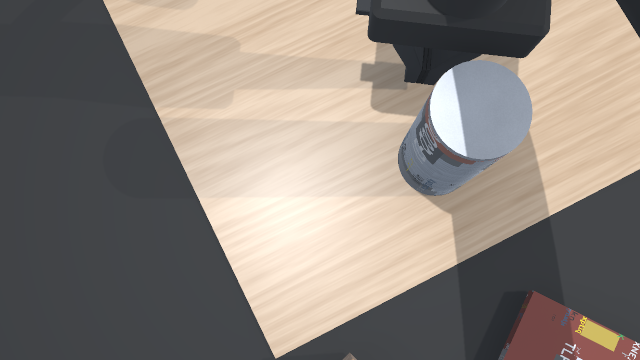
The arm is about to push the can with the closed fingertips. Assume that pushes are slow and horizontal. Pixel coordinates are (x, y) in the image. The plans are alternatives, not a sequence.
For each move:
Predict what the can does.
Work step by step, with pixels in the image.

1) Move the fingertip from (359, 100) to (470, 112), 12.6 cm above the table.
Center of mass: (454, 138)
The push is 12.6 cm up, and the edge of the base is 2.6 cm past the center of mass.
Tipping takes table friction over about 0.2, and most tables have more.
Answer: It starts to tip over.

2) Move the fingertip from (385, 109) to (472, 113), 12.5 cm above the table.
Center of mass: (454, 138)
The push is 12.5 cm up, and the edge of the base is 2.6 cm past the center of mass.
Tipping takes table friction over about 0.2, and most tables have more.
Answer: It starts to tip over.
